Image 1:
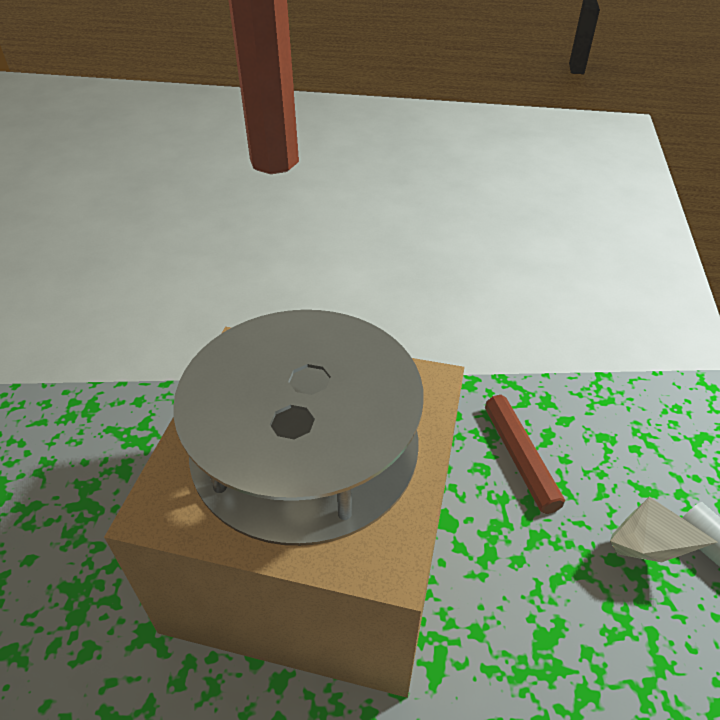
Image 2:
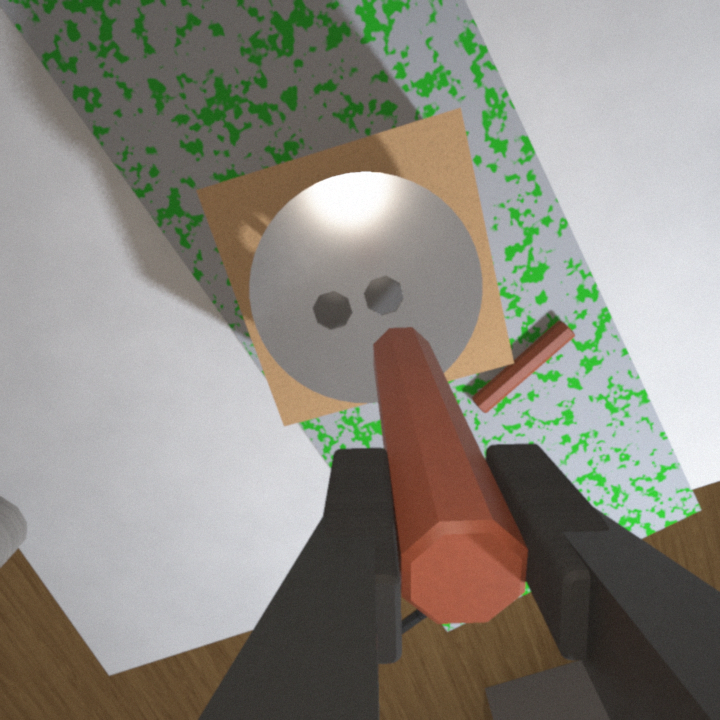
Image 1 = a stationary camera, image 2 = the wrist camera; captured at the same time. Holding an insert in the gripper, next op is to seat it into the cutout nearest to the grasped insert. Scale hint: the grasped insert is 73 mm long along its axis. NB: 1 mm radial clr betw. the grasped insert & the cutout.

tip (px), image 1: (274, 163)
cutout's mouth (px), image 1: (309, 379)
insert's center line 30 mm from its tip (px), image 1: (262, 51)
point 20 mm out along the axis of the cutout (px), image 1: (306, 340)
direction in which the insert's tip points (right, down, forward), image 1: [0.00, 0.70, 0.72]
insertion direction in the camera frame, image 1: [0.00, 0.70, 0.71]
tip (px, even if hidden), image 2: (400, 353)
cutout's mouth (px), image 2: (383, 295)
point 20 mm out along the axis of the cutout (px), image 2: (387, 307)
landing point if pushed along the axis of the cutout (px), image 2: (379, 284)
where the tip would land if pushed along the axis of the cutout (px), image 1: (296, 377)
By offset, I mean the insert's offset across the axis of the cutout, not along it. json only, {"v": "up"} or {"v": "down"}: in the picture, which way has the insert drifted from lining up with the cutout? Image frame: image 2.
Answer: {"v": "up"}
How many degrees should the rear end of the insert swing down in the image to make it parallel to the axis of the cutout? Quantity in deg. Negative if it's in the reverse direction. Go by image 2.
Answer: 0
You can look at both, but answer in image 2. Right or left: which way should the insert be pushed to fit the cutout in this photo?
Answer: It should be pushed to the right.
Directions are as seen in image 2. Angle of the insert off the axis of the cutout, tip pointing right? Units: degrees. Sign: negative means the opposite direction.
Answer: 0
